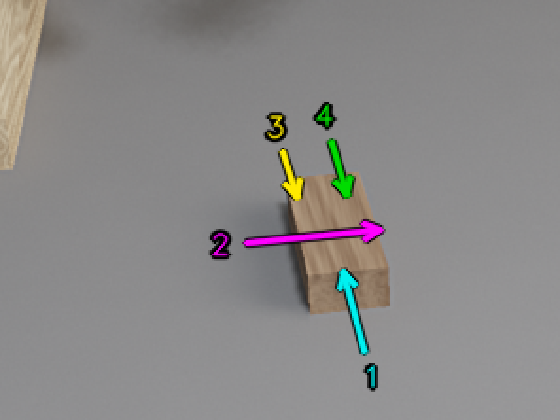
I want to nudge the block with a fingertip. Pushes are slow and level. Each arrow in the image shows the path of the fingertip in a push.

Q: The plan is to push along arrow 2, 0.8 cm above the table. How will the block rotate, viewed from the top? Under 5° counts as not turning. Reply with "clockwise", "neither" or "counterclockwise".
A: clockwise
